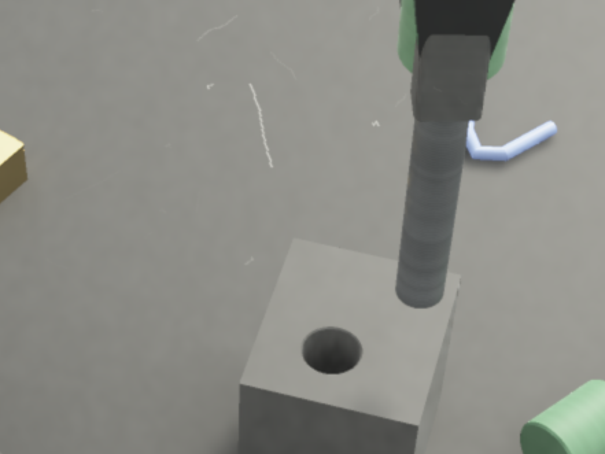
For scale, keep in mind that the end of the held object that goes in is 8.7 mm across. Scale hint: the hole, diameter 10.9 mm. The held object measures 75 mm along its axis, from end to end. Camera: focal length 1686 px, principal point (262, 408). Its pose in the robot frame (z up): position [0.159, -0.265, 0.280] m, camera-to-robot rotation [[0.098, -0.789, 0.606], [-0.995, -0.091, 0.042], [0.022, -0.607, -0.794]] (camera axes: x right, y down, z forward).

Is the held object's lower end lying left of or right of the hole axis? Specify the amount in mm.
right, 14.6 mm

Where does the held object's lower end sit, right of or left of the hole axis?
right

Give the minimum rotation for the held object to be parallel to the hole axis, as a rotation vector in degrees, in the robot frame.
[1, 1, 0]

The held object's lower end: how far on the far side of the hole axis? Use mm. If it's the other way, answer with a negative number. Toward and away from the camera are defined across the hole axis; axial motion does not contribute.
3.3

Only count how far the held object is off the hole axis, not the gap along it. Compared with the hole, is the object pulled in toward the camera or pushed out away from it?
Pushed out

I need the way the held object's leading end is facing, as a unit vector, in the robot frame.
[0.02, -0.01, -1.00]

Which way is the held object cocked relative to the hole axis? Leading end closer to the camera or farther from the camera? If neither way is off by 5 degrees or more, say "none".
none

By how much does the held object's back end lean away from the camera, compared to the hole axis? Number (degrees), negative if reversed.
-1.2

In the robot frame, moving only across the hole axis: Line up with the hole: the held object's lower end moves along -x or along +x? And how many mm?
-x, 2.9 mm

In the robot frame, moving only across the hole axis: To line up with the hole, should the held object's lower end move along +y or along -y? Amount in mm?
+y, 14.7 mm

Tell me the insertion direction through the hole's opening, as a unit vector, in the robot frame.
[0.00, 0.00, -1.00]

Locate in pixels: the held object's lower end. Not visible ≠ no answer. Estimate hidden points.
(419, 292)

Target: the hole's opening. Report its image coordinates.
(331, 350)

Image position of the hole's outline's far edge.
(334, 328)

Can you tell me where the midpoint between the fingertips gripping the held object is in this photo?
(437, 53)

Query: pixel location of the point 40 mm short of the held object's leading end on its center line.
(440, 130)

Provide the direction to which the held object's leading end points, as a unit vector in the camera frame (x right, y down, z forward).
[-0.01, 0.59, 0.81]

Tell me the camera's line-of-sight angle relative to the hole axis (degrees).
39.5 degrees

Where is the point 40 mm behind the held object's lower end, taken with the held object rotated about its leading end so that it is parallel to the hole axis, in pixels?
(443, 126)

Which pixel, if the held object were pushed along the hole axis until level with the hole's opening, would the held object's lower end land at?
(411, 345)

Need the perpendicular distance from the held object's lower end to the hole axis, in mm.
15.0 mm
